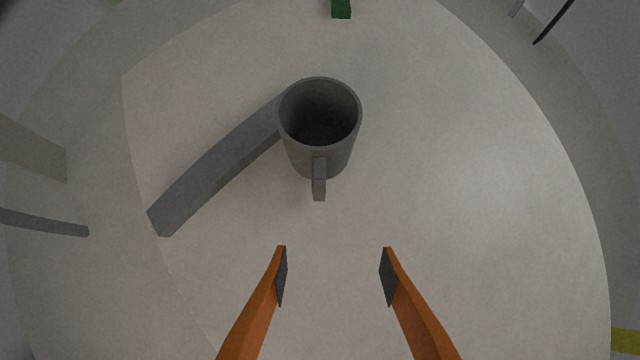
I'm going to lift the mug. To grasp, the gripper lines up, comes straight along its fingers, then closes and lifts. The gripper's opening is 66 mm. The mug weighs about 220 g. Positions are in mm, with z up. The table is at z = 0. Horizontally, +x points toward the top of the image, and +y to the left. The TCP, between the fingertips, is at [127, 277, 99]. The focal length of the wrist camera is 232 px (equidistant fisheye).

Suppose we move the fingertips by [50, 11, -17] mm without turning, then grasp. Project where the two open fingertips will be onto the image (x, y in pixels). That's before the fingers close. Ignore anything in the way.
[277, 192] and [360, 194]

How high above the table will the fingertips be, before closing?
82 mm

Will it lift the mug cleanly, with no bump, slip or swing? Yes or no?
No
